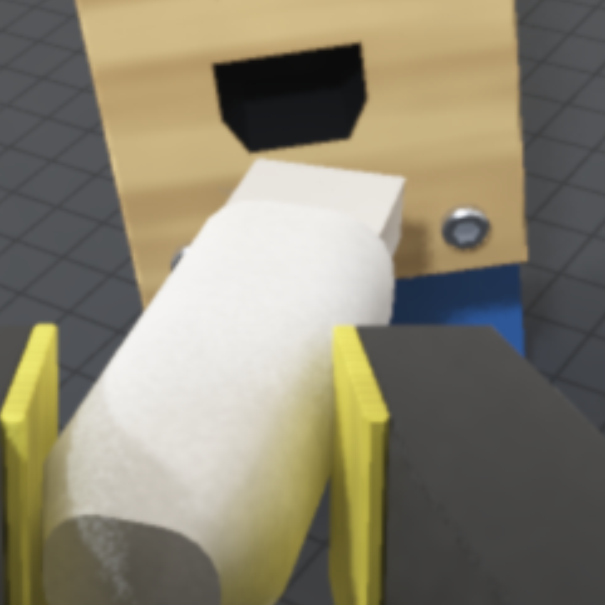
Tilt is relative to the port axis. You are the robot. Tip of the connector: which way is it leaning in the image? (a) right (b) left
a
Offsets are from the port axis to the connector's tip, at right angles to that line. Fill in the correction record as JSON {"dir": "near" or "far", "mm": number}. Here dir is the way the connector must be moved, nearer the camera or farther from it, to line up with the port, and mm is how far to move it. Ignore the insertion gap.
{"dir": "near", "mm": 4.5}
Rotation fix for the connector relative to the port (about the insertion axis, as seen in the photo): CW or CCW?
CCW
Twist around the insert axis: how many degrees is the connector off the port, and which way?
9°, clockwise
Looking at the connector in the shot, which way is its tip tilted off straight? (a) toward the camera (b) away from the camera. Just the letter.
b
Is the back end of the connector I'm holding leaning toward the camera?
Yes.
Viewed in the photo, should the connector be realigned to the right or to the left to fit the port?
Left
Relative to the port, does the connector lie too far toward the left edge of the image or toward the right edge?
It lies too far toward the right edge.
